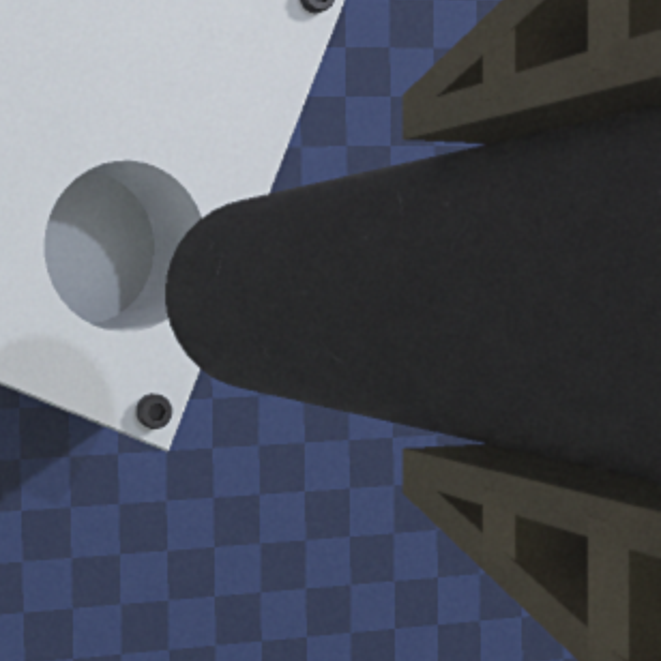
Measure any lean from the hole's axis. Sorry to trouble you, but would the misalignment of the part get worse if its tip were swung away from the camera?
Yes

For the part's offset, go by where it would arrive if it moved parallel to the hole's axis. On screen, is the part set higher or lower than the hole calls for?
lower

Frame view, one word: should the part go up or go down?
up

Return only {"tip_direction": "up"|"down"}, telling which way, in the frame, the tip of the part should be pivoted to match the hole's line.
{"tip_direction": "up"}

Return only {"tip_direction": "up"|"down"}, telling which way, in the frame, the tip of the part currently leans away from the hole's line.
{"tip_direction": "down"}

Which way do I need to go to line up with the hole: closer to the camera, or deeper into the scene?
Closer to the camera.
